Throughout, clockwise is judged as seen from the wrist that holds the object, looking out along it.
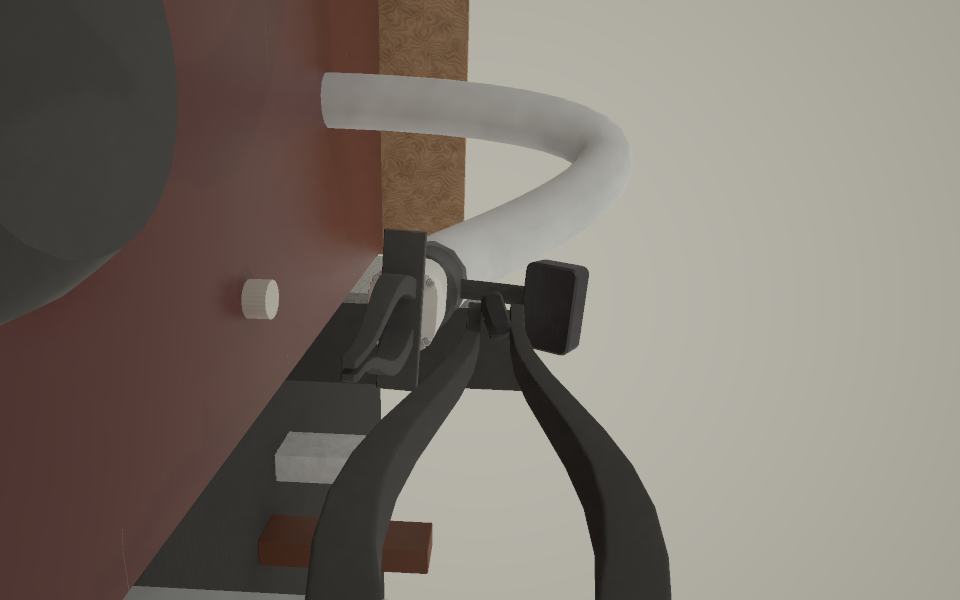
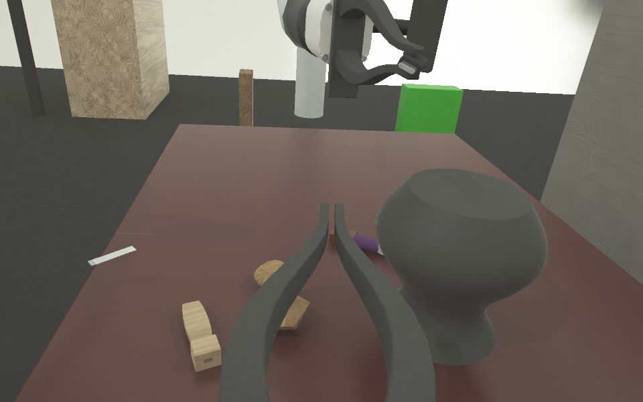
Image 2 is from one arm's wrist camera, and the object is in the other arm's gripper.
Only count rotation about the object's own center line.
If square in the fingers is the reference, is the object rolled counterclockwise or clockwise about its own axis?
Counterclockwise
